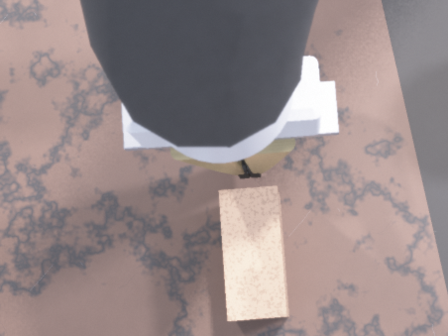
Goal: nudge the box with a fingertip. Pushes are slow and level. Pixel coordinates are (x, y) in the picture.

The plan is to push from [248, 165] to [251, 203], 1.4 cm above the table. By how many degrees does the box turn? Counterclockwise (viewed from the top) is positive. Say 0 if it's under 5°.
0
